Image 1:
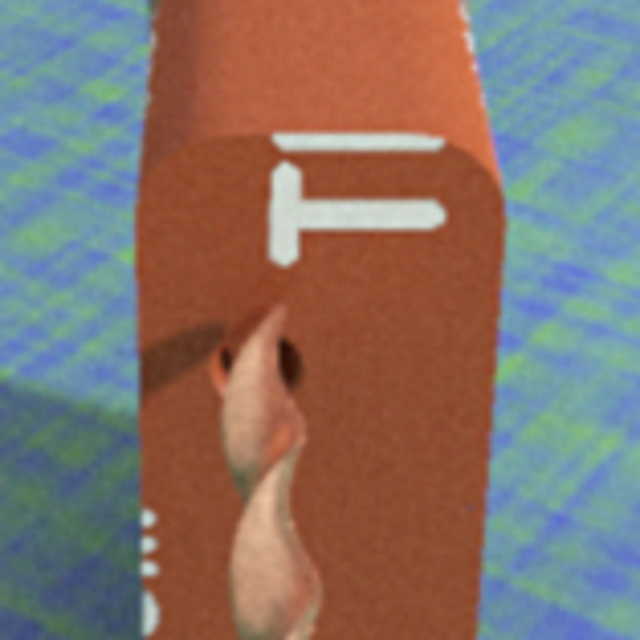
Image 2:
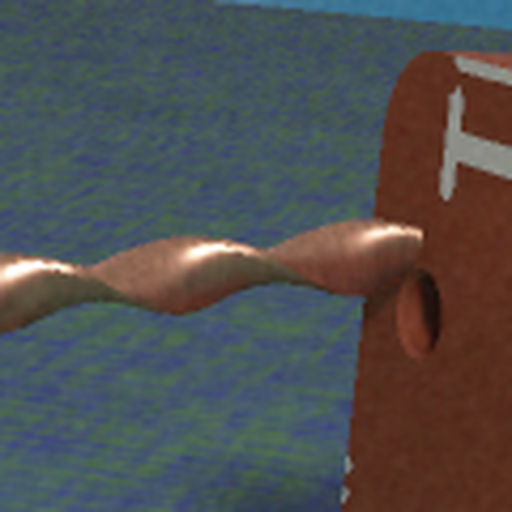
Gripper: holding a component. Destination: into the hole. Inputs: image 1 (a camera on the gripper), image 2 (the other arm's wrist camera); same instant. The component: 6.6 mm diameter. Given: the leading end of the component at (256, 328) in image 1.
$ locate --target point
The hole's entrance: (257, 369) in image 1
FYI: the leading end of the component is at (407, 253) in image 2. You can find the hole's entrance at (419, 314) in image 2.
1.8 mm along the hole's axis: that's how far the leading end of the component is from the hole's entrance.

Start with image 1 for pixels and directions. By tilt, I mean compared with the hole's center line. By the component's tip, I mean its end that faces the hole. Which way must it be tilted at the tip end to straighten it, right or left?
right
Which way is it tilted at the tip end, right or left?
left
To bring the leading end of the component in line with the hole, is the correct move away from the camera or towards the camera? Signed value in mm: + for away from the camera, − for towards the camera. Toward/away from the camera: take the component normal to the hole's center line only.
5
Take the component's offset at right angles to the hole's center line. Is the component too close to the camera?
Yes.
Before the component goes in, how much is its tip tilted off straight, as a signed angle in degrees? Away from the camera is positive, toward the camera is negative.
-6°
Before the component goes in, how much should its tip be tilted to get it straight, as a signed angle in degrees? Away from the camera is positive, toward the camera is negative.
+6°
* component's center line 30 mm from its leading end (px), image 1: (277, 600)
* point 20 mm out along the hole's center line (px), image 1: (258, 522)
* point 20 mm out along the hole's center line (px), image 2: (208, 312)
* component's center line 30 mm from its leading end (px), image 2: (89, 285)
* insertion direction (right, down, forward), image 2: [0.96, 0.01, 0.27]
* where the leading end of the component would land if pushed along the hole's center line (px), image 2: (425, 253)
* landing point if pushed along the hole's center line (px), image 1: (256, 316)
